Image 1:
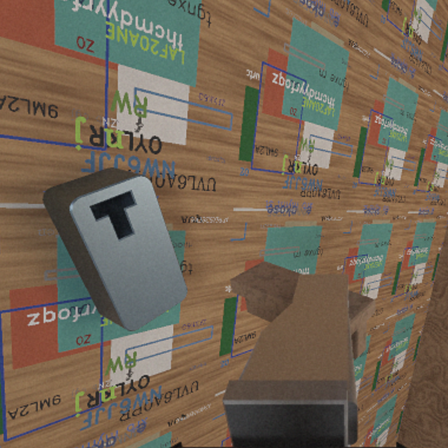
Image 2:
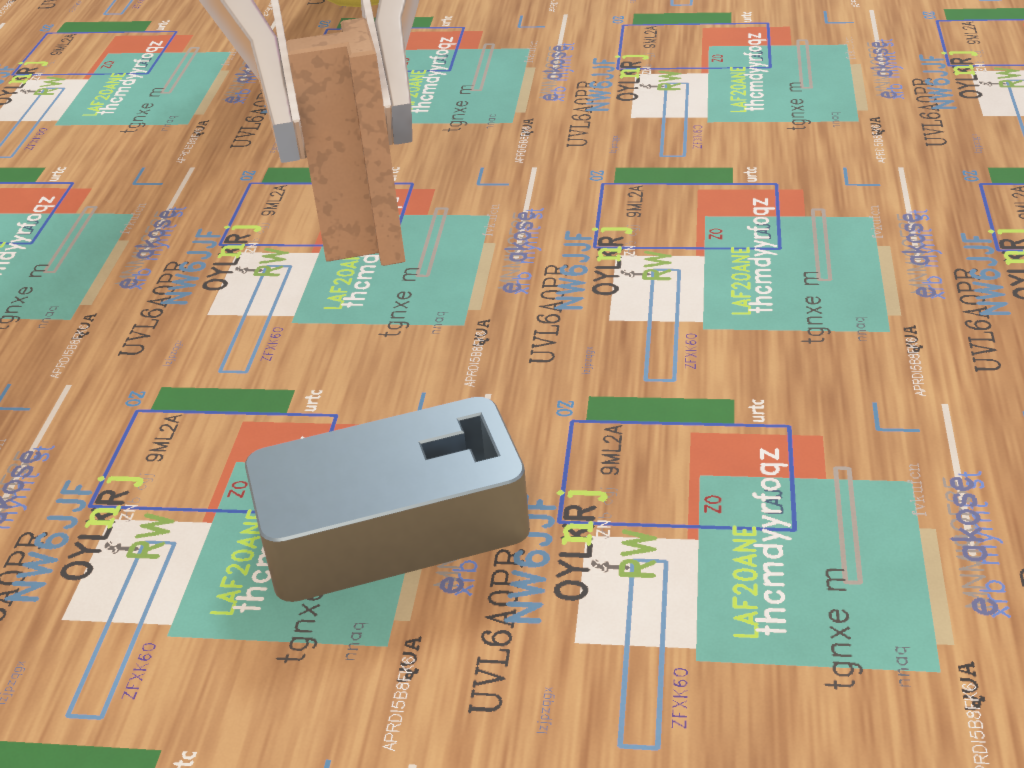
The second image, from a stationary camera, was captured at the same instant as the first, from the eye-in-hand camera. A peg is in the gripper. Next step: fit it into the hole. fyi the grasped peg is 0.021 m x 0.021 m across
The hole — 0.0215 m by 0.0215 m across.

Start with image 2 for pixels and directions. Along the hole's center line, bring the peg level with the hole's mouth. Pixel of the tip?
(398, 470)
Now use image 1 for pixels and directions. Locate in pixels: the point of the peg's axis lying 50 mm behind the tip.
(337, 324)
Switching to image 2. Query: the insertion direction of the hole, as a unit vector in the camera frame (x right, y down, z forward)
[0.07, 0.78, 0.63]
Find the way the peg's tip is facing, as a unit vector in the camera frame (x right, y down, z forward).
[0.07, 0.78, 0.63]
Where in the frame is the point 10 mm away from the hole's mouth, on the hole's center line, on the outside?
(453, 418)
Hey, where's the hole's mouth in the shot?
(456, 442)
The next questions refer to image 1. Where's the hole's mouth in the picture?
(119, 218)
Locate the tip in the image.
(249, 289)
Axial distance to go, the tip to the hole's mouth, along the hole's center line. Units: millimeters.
82.3 mm
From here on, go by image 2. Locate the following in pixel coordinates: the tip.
(362, 249)
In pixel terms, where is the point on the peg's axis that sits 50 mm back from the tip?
(336, 83)
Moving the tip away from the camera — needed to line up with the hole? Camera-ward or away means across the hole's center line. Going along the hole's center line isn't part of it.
Yes
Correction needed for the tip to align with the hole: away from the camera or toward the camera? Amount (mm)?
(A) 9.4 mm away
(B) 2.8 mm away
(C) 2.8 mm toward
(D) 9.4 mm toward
A
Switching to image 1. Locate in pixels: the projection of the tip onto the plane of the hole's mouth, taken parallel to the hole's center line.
(143, 246)
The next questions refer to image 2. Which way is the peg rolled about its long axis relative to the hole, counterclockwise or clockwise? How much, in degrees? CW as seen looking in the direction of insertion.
Clockwise, 5.0°
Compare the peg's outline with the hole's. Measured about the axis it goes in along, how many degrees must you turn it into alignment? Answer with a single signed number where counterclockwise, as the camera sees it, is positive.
+5.0 degrees
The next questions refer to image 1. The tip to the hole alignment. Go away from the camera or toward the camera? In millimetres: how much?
Toward, 19.0 mm
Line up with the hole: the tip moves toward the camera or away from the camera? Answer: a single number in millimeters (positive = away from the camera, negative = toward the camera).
-19.0
